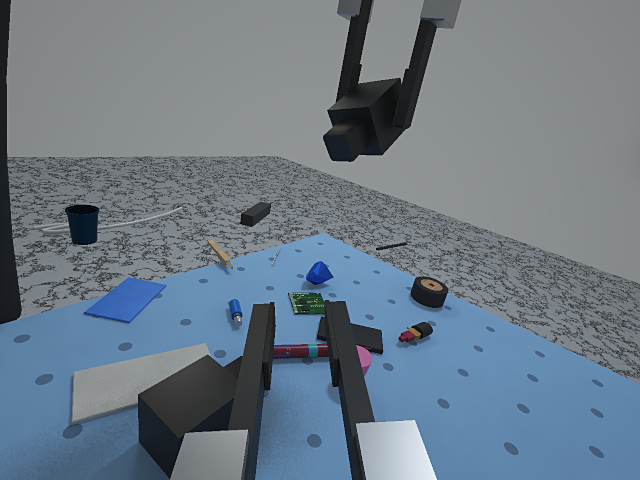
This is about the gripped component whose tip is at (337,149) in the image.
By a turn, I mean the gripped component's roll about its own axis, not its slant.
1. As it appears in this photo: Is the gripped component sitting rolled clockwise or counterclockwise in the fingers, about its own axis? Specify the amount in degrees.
Counterclockwise, 15°

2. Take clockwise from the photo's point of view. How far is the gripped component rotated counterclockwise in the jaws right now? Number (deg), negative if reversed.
+15

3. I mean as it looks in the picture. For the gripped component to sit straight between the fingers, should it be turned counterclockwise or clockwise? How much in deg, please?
Clockwise, 15°

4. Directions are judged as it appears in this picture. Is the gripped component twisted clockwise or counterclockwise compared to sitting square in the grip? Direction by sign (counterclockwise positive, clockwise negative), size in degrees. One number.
+15
